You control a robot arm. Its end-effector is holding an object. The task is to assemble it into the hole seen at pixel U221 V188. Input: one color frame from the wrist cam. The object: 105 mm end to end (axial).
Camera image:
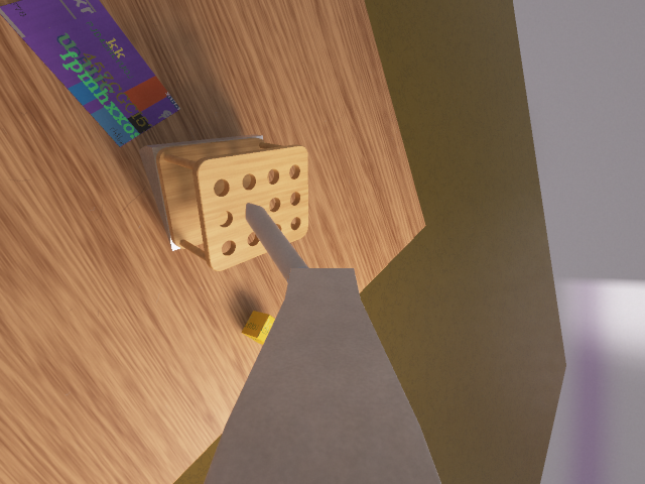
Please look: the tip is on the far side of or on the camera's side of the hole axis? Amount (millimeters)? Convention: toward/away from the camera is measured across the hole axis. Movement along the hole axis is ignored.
Camera's side, 12.3 mm

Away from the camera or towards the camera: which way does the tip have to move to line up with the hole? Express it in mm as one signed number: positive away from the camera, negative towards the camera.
12.3

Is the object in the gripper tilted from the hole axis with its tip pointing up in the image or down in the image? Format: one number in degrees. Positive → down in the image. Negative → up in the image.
-21

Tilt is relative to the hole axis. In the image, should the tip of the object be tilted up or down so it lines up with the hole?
down

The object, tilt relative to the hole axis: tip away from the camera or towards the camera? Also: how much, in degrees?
Away, 6°
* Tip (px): [248, 204]
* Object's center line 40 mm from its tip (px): [284, 256]
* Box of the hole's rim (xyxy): [213, 179, 229, 196]
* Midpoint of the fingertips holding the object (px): [322, 303]
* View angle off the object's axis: 39°
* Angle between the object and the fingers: 35°
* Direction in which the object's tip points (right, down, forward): [-0.51, -0.59, 0.62]
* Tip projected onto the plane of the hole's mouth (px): [201, 187]
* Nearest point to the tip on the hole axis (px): [268, 204]
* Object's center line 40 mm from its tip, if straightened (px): [307, 227]
